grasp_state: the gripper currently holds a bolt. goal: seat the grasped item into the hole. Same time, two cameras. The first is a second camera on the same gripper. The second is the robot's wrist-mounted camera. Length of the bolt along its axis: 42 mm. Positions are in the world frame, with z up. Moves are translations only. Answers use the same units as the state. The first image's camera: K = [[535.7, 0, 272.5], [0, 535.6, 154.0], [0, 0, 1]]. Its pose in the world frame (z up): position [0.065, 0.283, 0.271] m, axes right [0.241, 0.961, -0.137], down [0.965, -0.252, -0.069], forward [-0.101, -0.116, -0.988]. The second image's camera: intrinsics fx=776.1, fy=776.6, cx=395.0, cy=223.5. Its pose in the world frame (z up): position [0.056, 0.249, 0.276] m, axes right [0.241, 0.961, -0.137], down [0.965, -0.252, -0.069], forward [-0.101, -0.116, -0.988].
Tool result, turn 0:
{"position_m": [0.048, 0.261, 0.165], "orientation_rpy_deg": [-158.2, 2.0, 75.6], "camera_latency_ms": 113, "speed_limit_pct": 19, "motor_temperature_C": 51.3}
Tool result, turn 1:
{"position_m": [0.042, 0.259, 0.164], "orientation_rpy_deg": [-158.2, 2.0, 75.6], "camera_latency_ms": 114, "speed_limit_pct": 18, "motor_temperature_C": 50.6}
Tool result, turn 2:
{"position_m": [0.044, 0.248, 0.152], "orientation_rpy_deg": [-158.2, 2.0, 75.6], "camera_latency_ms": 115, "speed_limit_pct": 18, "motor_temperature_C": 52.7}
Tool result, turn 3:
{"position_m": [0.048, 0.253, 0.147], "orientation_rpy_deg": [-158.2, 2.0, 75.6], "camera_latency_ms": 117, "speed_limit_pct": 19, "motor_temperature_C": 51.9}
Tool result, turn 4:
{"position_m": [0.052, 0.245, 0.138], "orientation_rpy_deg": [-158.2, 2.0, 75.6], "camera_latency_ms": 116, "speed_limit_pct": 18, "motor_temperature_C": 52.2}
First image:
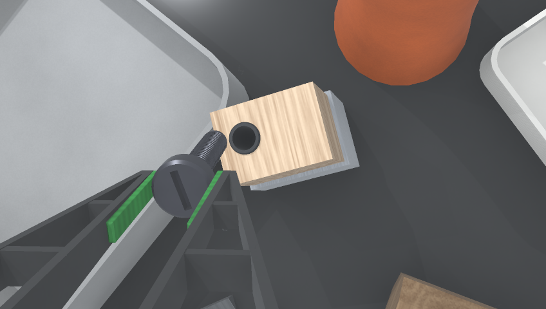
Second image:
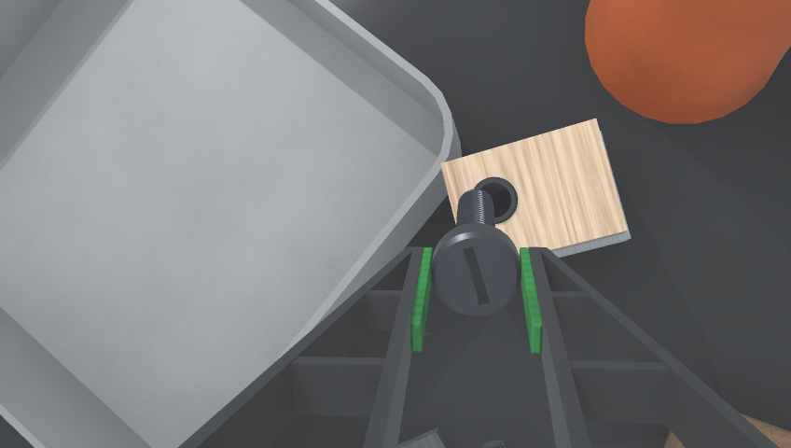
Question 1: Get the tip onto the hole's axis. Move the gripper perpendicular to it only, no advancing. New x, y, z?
[0.049, 0.246, 0.138]
